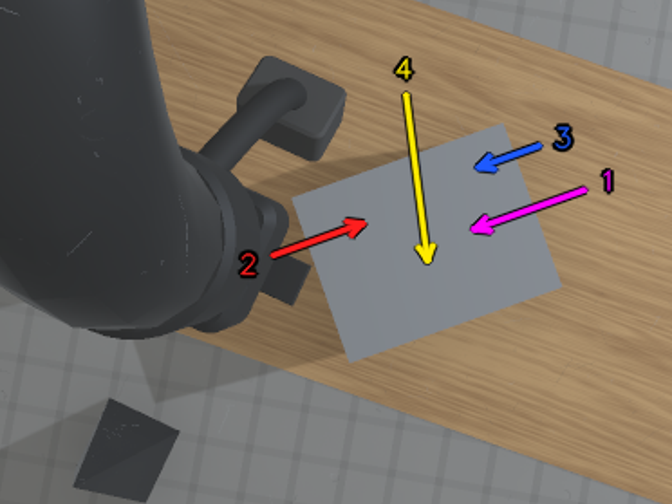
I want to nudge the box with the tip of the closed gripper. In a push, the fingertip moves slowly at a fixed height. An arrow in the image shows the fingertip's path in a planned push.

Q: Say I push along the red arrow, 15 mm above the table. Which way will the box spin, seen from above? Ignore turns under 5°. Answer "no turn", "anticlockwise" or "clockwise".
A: clockwise
